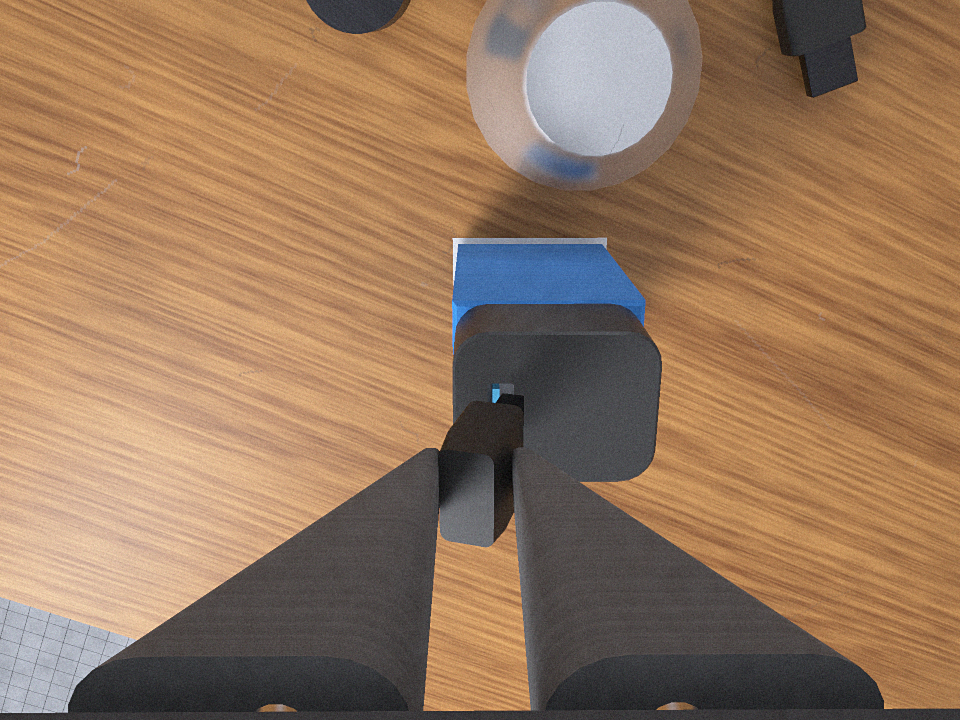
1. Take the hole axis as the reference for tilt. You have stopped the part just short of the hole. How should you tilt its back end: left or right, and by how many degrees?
Right, 17°
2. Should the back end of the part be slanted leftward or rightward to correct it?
It should be slanted rightward.
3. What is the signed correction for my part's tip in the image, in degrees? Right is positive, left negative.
-17°
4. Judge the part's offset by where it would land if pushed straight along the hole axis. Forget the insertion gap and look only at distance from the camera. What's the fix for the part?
Move it toward the camera.
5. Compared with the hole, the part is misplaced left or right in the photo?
Right
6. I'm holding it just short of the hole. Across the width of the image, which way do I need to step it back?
To the left.
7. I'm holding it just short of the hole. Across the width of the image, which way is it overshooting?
To the right.
